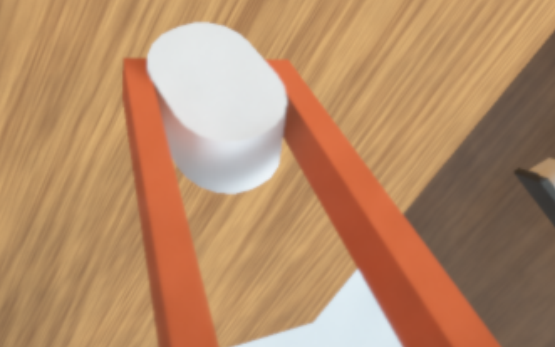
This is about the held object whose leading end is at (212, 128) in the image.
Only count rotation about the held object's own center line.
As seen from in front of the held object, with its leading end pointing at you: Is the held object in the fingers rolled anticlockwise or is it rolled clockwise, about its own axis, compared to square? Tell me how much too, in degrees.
clockwise, 21.5°
